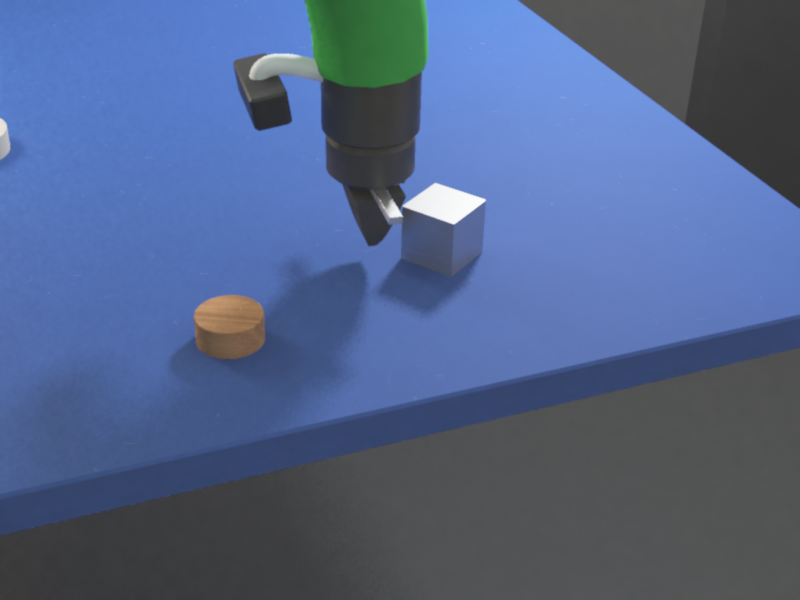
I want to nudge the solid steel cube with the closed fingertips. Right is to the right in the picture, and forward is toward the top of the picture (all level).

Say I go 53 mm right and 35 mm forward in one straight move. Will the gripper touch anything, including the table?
Yes.
